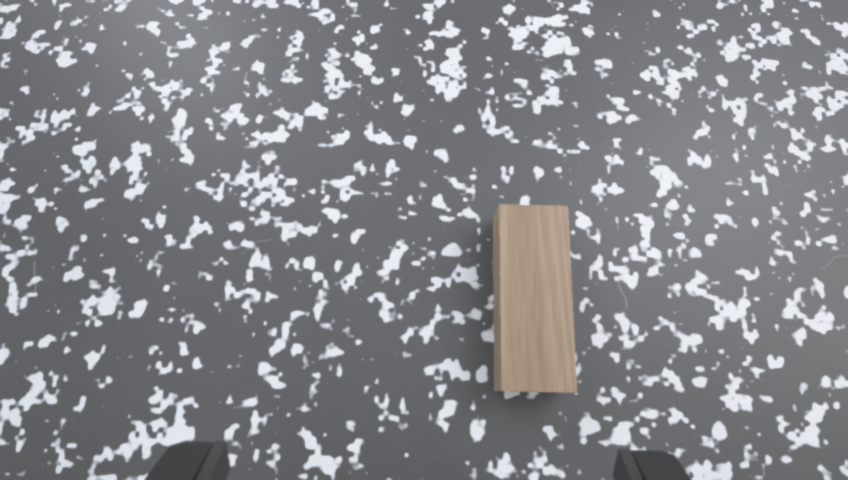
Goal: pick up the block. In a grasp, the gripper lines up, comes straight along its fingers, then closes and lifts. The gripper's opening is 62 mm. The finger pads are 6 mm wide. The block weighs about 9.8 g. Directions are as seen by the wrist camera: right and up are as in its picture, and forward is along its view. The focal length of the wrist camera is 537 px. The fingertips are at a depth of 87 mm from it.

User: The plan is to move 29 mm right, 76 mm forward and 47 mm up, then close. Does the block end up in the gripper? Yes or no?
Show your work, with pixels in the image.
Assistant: Open fingertips: (416, 198) and (621, 202)
Their height above the table: 11 mm
Way in: clear.
The fingers overlap it by 8 mm from their tips.
Width at the pads: 19 mm
Once gripped, the pads press on it head-on.
Weight: about 9.8 g
Center of mass: (531, 298)
The pads can hold that.
Answer: Yes

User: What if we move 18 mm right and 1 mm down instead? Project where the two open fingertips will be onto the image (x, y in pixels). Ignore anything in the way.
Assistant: (339, 461) and (724, 468)

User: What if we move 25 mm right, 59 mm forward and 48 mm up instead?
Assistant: (400, 189) and (629, 193)
